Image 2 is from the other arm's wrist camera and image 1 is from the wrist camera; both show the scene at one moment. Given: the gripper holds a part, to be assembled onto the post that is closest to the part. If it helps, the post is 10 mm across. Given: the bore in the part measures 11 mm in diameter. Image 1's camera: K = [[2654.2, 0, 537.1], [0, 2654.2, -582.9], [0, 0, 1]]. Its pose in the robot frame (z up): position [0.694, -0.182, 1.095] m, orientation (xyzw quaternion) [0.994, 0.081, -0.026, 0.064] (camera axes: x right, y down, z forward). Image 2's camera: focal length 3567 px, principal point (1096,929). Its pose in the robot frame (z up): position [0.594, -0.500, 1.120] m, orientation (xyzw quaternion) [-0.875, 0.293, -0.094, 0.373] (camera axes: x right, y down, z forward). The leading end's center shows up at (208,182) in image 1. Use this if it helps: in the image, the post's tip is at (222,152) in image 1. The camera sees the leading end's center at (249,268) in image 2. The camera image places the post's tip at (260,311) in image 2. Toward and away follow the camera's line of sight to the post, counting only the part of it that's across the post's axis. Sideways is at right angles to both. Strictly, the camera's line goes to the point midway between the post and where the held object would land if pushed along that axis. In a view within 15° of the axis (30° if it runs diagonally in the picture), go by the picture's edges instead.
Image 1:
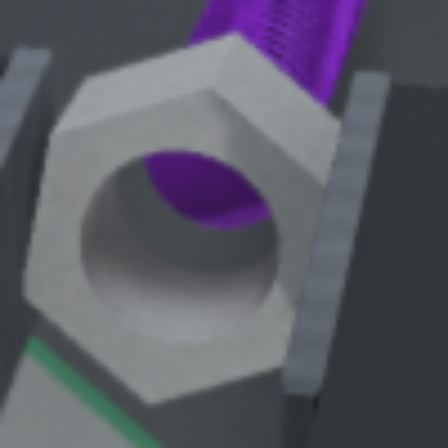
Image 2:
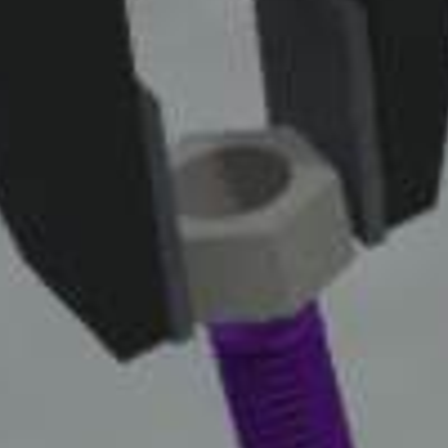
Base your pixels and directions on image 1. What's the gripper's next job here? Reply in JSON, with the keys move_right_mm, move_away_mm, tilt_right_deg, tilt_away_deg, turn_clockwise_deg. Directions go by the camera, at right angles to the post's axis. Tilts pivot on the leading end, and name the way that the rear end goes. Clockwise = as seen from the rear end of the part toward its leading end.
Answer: {"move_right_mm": 0.0, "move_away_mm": 0.0, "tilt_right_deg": 0, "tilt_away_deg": 0, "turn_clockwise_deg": 0}
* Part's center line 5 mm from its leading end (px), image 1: (191,219)
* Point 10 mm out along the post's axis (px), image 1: (189,224)
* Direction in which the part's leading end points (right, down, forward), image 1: [0.06, -0.12, 0.99]
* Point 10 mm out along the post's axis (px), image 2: (234,212)
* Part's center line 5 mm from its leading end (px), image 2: (236,218)
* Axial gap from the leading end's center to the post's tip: 4 mm
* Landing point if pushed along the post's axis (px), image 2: (260,311)
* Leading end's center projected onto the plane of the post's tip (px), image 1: (222,152)
